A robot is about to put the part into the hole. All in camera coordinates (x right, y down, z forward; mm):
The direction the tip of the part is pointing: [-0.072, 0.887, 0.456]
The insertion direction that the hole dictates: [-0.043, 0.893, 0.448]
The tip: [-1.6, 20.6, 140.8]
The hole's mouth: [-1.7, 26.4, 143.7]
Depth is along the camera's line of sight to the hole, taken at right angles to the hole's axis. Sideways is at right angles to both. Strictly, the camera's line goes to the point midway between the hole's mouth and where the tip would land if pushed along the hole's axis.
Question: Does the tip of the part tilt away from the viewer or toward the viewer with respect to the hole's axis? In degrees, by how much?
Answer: Away, 1°

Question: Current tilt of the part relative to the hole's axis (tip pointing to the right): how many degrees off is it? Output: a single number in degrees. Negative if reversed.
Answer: -2

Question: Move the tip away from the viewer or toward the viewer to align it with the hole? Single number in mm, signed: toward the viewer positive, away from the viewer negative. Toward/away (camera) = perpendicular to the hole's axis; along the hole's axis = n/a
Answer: 0.0
